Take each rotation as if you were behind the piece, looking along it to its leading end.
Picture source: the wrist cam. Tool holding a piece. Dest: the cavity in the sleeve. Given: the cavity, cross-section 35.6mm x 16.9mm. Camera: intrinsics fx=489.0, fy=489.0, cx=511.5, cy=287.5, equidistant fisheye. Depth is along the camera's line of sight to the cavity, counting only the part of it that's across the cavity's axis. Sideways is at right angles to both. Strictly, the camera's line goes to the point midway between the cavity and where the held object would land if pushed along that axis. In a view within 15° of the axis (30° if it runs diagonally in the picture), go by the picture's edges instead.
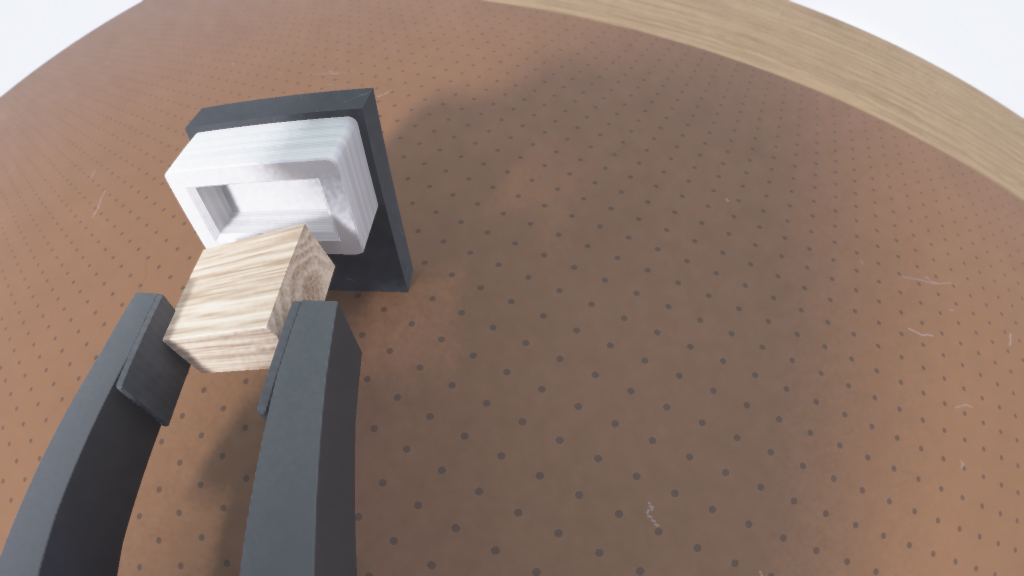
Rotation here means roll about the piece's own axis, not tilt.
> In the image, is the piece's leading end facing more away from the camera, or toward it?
away

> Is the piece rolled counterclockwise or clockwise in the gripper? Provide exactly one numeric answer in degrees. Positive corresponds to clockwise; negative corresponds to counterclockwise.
-13

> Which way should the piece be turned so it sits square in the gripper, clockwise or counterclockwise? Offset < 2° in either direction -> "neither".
clockwise
